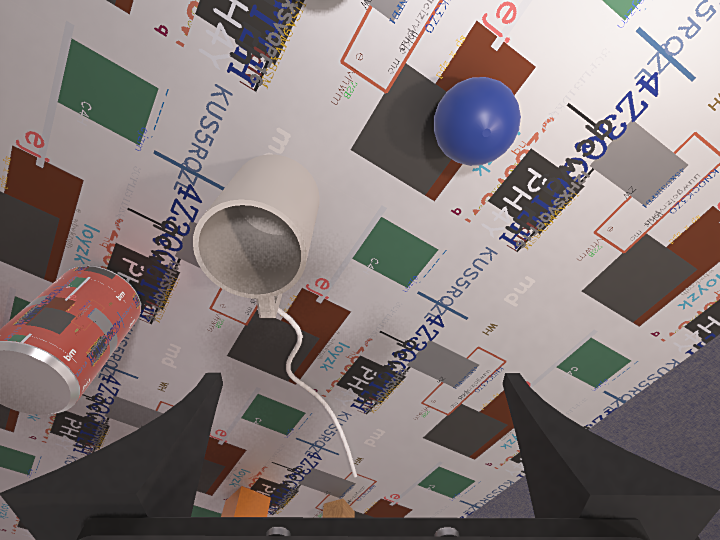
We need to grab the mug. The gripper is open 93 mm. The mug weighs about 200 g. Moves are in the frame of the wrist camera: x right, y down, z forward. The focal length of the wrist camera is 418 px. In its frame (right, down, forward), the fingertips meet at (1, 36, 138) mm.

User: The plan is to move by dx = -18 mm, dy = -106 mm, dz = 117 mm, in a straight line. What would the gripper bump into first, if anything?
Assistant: Nothing
